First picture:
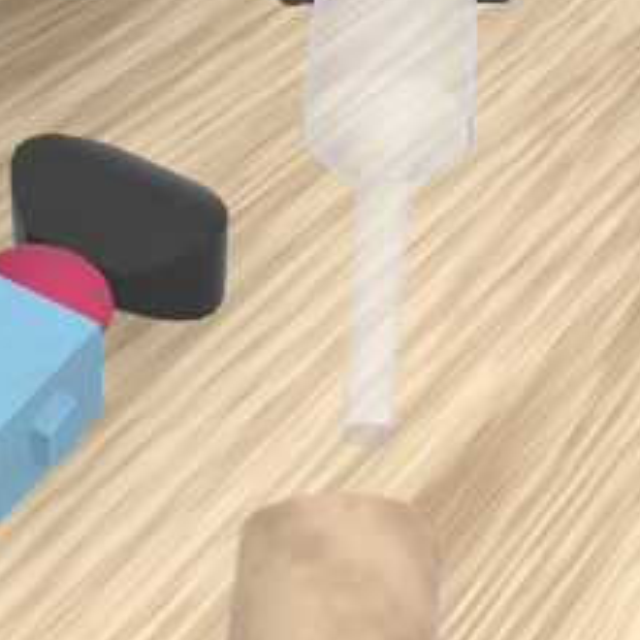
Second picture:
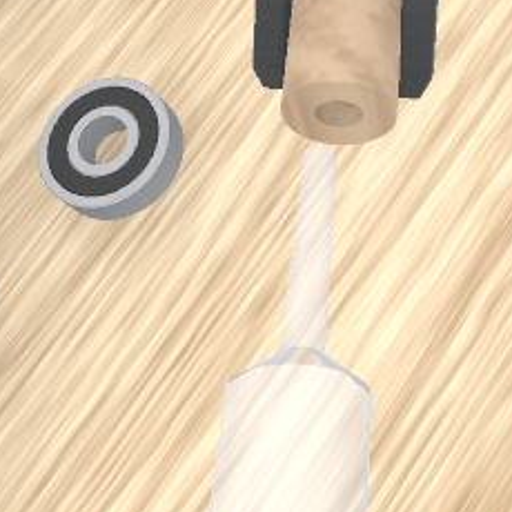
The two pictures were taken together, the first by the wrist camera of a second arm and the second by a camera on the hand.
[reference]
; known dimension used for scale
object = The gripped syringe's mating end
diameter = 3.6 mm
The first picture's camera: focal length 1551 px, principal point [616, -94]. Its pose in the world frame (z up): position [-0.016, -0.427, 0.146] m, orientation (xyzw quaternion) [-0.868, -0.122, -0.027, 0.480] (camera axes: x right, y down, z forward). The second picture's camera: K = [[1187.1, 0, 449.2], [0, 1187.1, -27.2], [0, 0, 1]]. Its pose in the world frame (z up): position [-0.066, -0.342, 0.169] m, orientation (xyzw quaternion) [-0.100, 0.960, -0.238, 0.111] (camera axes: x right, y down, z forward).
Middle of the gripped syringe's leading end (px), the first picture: [366, 434]
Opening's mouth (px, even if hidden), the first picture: [341, 537]
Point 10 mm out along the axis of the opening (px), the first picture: [353, 371]
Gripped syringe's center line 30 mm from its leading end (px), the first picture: [393, 35]
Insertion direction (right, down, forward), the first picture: [0.05, 0.70, -0.71]
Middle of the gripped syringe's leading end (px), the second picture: [320, 154]
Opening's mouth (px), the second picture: [339, 114]
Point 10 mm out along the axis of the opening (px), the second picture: [331, 209]
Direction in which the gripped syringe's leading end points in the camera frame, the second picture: [0.01, -0.77, 0.64]
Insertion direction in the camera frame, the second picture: [0.01, -0.77, 0.64]
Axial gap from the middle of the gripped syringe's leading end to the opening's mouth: 0.52 cm
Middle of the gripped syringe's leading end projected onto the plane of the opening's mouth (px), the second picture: [324, 105]
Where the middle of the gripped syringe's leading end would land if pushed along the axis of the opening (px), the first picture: [360, 524]
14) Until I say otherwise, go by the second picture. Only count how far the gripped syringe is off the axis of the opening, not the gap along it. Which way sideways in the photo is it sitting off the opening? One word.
left
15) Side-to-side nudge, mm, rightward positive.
1.4 mm
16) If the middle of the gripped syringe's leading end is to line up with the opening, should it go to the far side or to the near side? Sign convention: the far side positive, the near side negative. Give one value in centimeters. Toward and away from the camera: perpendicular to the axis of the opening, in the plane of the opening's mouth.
0.13
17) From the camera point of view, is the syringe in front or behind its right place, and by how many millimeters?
In front, 1.3 mm
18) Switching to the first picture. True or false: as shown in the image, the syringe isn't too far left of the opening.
True
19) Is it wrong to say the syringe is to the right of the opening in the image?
No
